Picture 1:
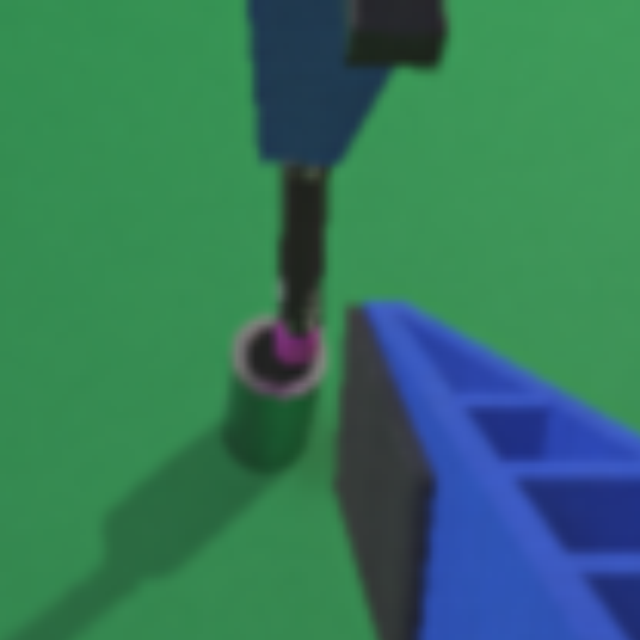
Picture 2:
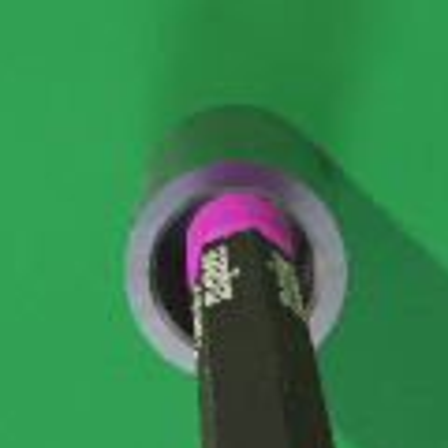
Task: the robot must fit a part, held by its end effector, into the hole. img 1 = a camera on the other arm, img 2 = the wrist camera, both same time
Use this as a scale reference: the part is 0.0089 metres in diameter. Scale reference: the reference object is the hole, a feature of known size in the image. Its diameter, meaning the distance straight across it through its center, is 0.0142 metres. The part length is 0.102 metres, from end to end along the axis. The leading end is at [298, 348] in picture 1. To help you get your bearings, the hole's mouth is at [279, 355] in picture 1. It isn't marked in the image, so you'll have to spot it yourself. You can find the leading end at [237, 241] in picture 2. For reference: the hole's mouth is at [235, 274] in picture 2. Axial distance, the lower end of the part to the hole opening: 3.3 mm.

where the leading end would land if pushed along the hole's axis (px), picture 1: [296, 356]
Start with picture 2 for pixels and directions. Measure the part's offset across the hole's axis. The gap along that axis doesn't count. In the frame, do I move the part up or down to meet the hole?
down
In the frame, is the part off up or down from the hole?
up
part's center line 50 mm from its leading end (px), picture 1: [303, 207]
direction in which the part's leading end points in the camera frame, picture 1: [0.09, 0.46, 0.88]
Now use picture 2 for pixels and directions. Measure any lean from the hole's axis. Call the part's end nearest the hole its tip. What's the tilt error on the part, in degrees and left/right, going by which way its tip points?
2° left
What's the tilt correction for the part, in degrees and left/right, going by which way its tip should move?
2° right
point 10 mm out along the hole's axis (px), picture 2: [235, 301]
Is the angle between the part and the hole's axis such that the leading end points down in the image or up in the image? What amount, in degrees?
up, 5 degrees
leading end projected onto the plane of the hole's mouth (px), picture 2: [237, 233]
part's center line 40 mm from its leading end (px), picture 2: [261, 413]
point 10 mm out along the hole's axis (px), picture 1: [284, 328]
